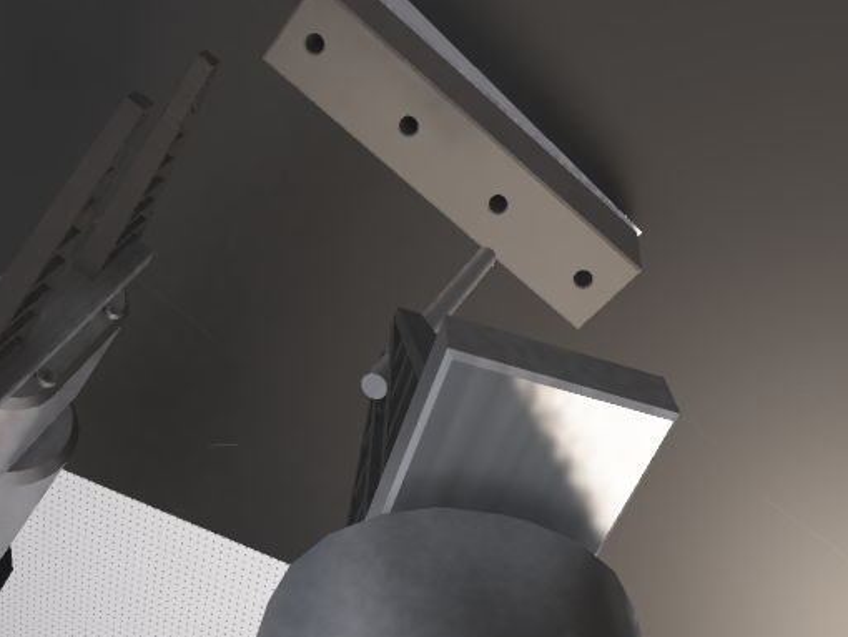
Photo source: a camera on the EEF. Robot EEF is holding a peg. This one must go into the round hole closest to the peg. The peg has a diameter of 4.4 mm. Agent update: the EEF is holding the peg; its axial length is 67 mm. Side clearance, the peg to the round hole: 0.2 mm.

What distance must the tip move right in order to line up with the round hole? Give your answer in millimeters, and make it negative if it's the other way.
-1.0
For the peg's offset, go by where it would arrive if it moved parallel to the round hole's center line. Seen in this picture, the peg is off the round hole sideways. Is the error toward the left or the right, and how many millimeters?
Toward the right, 1.0 mm
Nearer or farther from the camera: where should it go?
nearer
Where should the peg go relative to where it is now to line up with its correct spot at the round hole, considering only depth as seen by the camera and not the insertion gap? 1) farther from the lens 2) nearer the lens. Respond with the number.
2
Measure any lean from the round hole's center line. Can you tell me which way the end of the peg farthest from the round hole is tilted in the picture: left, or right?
Left
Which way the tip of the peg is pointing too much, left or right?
It points too much to the right.
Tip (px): [486, 256]
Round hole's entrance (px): [497, 204]
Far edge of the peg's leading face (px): [483, 265]
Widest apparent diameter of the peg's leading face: 20 px
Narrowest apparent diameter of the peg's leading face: 18 px
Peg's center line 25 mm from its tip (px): [453, 295]
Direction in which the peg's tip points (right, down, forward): [0.34, -0.41, 0.85]
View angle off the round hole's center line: 18 degrees
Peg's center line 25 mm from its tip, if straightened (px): [473, 302]
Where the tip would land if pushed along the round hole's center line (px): [500, 209]
